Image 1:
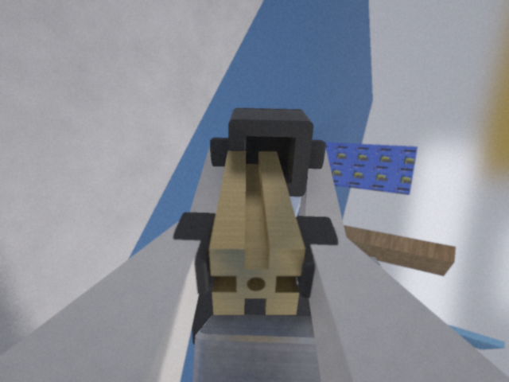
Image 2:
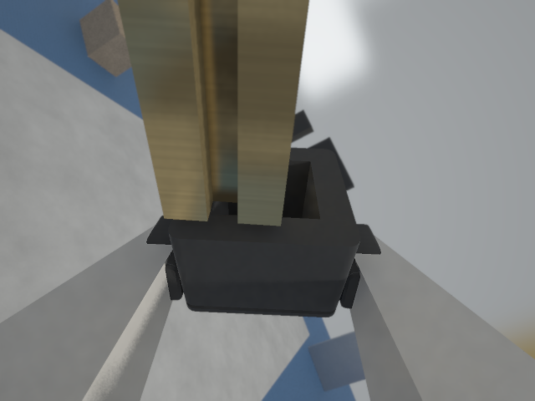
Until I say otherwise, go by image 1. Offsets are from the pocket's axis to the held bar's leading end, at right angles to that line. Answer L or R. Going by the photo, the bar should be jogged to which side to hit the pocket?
R

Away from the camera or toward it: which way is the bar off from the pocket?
away
